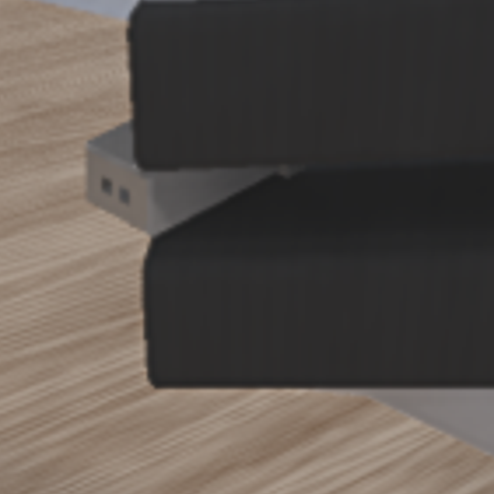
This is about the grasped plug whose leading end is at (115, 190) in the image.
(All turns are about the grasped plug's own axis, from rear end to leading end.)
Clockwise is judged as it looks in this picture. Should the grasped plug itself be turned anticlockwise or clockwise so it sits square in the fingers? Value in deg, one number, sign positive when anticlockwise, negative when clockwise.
4
